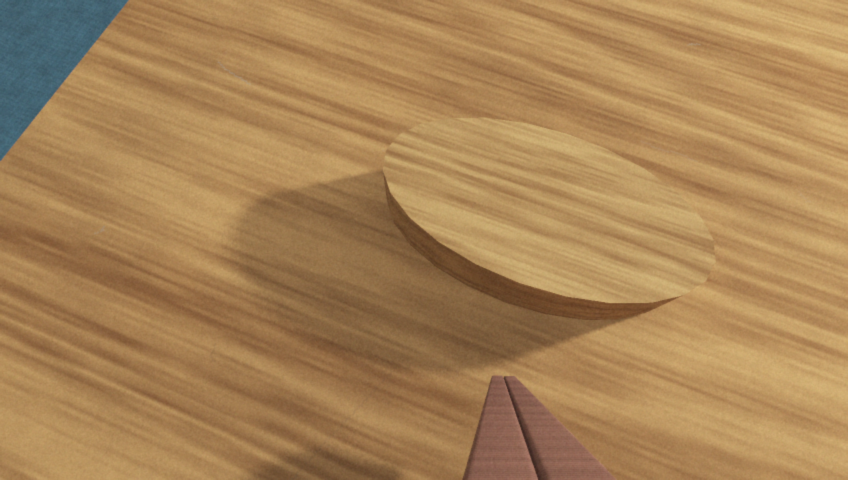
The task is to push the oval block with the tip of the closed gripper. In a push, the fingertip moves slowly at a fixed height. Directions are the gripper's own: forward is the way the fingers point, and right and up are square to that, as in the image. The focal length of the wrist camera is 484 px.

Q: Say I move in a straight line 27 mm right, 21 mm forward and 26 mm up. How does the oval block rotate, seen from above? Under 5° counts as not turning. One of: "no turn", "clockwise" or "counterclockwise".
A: counterclockwise

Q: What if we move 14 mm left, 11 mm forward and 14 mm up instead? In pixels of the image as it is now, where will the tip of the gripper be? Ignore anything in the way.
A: [435, 323]
